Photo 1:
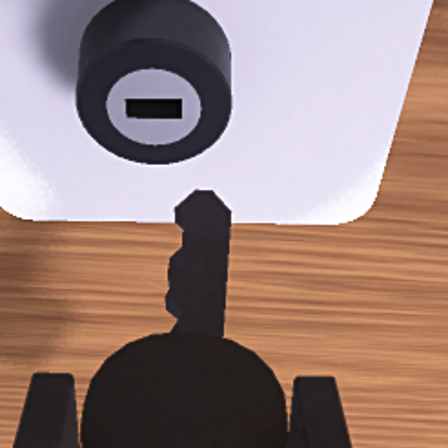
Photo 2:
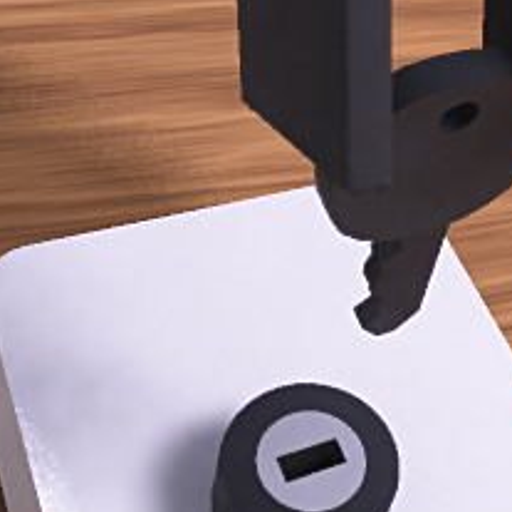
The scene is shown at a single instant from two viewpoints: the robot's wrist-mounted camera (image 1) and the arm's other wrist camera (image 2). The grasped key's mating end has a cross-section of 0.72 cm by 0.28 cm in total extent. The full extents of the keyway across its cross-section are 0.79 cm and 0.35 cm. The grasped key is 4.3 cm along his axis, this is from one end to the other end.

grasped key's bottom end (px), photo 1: (203, 197)
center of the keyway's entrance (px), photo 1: (153, 108)
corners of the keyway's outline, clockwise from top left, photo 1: (124, 98), (182, 98), (182, 118), (126, 118)
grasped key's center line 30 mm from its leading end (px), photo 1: (185, 414)
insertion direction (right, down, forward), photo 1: [0.00, -0.89, 0.46]
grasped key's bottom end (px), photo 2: (381, 323)
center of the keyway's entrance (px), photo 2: (311, 460)
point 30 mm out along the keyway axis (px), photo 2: (355, 311)
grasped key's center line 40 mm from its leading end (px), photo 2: (453, 91)
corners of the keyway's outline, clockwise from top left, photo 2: (275, 457), (336, 437), (347, 462), (286, 483)
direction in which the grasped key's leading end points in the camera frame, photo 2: [-0.22, 0.65, 0.73]
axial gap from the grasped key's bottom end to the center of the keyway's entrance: 19.8 mm
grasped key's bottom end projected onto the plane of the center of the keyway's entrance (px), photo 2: (350, 416)
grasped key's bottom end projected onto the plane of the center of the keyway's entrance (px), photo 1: (203, 86)

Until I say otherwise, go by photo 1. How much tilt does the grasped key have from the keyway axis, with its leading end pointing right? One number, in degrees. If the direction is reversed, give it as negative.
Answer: 4

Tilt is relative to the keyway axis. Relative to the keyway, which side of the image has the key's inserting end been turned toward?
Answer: Right

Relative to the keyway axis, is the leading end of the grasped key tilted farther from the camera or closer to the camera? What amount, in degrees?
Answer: closer, 4°

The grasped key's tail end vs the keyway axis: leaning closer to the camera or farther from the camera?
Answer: farther

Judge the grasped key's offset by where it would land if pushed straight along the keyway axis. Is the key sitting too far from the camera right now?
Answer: No
